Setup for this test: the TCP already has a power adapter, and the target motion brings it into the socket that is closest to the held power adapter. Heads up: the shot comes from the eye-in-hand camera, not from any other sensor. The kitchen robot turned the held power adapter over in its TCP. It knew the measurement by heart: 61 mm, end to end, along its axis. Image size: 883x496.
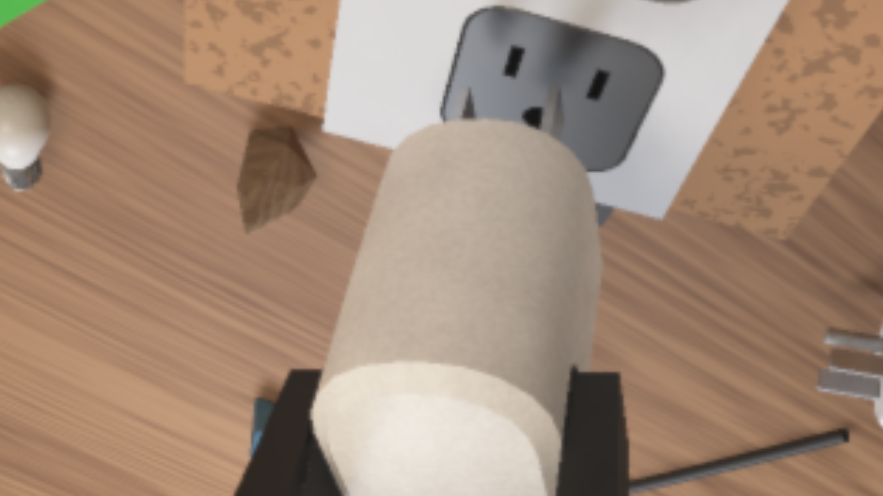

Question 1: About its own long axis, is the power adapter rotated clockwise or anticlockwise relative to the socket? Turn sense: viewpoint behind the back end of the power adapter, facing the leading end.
anticlockwise
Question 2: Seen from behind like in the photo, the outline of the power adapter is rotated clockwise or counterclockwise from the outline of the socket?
counterclockwise
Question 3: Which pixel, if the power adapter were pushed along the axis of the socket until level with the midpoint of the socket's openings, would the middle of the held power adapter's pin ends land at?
[527, 88]
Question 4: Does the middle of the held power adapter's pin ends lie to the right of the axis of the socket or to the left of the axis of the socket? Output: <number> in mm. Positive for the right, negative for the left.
-3.2
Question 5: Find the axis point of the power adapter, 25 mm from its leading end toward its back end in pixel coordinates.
[489, 253]
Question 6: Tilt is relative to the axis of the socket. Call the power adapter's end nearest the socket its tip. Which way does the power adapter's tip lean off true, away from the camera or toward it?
Away
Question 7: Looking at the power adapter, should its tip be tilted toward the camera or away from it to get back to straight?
toward
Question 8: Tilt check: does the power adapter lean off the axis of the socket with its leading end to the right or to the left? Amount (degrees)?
0.3 deg left
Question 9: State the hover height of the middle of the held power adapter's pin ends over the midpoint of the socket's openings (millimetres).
8.0
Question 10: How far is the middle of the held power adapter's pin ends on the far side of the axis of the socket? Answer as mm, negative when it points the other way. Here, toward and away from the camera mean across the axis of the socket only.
-0.3
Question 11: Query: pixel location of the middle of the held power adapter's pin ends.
[517, 130]
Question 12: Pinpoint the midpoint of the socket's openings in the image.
[547, 95]
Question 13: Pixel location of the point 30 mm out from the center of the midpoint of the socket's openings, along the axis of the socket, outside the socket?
[511, 264]
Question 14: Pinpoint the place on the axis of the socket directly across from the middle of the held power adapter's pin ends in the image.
[538, 136]
